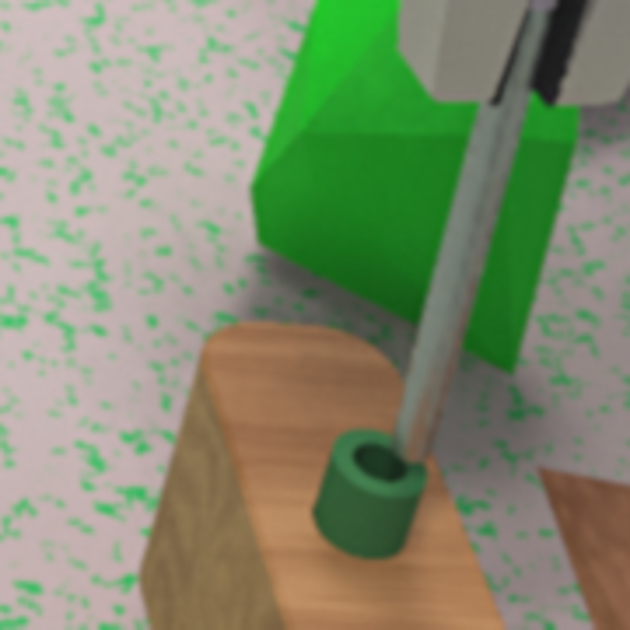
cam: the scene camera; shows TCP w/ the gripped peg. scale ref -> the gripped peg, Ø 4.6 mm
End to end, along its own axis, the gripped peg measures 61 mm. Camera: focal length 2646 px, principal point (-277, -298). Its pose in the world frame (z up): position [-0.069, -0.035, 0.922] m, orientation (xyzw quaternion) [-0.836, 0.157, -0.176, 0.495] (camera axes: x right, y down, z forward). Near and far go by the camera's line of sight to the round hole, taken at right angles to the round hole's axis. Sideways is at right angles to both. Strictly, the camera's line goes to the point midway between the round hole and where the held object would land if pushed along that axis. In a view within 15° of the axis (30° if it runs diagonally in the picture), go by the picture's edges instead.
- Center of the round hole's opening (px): (379, 462)
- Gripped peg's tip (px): (410, 447)
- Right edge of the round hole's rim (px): (407, 473)
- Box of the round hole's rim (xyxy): [352, 442, 407, 482]
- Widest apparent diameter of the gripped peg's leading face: 43 px
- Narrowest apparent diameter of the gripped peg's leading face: 27 px
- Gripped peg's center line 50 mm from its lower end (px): (509, 82)
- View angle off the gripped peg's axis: 49.2°
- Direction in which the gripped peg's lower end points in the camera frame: [-0.08, 0.88, 0.47]
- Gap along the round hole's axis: 2.8 mm
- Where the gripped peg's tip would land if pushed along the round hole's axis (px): (404, 465)
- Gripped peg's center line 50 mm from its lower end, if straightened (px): (534, 77)
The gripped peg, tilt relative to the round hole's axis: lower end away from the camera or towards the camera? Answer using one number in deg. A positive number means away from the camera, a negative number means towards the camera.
2.7
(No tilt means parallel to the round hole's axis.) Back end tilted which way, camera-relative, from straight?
Toward the camera.
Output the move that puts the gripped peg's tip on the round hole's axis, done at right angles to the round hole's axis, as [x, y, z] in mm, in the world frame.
[-2.4, 1.3, 0.0]
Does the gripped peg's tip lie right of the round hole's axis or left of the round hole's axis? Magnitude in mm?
Right, 2.5 mm
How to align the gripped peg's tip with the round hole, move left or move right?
Left
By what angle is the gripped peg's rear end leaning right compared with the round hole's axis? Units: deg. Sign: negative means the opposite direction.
-2.4
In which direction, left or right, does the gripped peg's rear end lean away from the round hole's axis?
Left
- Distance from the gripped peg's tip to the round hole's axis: 2.7 mm
